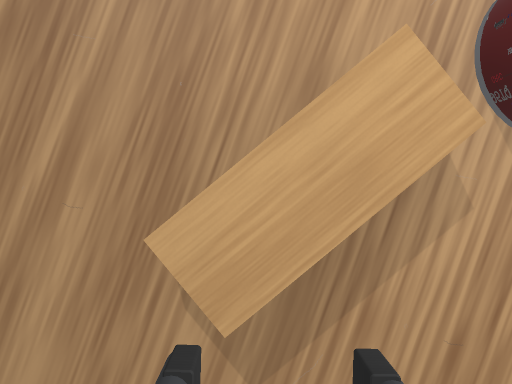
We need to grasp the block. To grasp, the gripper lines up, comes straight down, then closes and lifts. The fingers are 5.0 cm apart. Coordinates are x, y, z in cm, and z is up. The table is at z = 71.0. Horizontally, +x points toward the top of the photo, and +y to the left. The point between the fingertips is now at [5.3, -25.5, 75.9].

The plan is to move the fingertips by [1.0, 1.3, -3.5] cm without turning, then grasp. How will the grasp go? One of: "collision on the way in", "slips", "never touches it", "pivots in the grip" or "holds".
slips

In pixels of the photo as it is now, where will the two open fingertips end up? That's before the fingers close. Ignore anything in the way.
[178, 309] and [301, 311]

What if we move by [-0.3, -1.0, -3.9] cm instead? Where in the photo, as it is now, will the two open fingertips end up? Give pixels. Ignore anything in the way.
[235, 337] and [356, 340]

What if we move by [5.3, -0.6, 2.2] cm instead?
[214, 208] and [392, 213]
